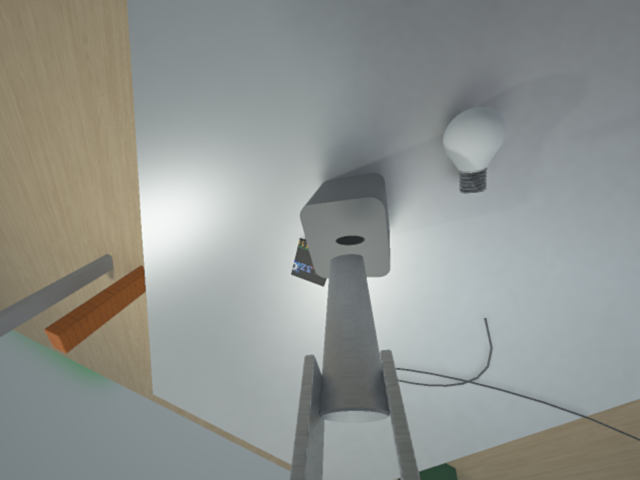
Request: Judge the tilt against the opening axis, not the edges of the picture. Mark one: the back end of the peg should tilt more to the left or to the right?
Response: left

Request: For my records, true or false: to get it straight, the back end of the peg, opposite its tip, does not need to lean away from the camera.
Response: False

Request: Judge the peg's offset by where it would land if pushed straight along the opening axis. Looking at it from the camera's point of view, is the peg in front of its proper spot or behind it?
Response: front

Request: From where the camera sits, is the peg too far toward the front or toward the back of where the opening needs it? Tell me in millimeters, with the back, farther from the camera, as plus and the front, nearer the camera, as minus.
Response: -2 mm

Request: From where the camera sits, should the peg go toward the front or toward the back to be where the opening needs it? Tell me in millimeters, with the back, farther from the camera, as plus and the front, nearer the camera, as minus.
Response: +2 mm
